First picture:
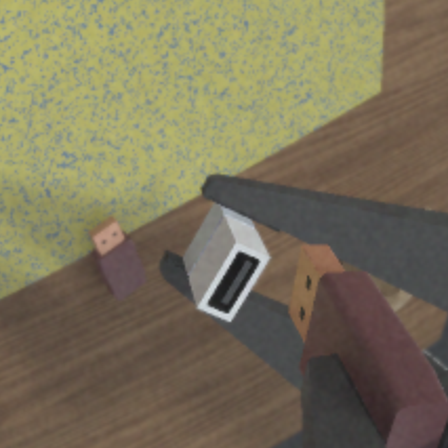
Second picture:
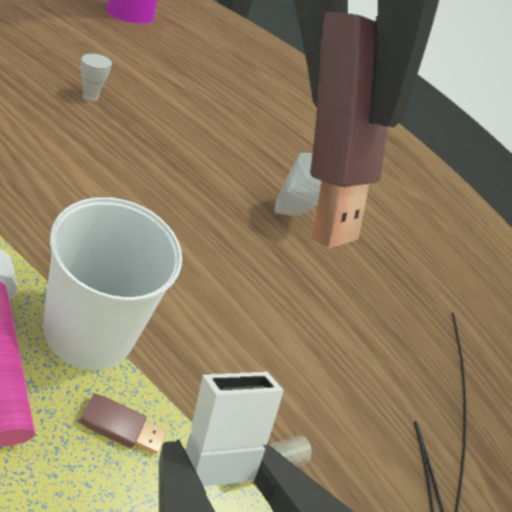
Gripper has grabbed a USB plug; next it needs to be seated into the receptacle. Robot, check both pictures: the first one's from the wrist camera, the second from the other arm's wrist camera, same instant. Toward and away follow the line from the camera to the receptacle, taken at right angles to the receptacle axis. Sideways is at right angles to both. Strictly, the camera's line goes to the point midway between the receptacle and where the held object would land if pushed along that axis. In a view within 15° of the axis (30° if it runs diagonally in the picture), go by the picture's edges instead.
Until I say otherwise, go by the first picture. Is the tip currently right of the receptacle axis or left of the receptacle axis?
right
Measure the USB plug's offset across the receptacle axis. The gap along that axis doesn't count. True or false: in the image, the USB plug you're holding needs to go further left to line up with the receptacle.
True
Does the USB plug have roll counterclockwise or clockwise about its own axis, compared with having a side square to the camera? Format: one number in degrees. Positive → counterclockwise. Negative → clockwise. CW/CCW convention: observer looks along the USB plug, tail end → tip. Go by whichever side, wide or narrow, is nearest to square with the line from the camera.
-35.9
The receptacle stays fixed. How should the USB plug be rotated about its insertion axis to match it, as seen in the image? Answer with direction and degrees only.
clockwise 23.2 degrees
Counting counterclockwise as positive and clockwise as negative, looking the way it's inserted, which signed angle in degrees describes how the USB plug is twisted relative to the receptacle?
23.2°
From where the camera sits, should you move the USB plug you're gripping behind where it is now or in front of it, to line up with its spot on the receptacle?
Behind
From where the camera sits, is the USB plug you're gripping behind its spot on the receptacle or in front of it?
In front
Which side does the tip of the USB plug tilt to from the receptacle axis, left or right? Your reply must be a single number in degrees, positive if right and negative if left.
-1.4
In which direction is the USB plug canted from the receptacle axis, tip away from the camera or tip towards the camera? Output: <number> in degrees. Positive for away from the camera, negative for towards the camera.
-6.1
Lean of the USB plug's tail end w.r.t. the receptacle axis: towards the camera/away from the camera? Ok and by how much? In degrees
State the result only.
away, 6.1°
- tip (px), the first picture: (308, 278)
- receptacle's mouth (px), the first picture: (233, 283)
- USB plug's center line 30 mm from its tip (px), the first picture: (376, 398)
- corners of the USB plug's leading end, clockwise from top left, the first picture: (300, 244), (328, 244), (314, 311), (287, 312)
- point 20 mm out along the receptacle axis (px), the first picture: (253, 335)
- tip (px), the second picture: (335, 240)
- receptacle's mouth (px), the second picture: (243, 382)
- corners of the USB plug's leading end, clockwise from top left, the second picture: (310, 241), (340, 232), (358, 240), (329, 249)
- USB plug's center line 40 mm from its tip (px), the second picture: (360, 26)
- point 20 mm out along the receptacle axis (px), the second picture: (264, 286)
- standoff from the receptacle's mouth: 28.8 mm
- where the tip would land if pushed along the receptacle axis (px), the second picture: (304, 375)
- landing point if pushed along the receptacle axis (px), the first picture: (269, 209)
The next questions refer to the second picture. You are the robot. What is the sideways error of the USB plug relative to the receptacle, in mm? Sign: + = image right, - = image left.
+12.0 mm
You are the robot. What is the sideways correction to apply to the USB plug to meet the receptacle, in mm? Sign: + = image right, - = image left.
-12.0 mm
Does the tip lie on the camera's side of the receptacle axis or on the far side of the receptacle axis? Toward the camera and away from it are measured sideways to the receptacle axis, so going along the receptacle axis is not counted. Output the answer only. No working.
far side
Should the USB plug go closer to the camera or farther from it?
Closer
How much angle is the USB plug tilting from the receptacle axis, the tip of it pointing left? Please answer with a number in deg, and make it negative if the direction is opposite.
1.2
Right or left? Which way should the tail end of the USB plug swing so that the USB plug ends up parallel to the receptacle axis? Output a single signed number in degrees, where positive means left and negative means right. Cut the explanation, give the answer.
1.2
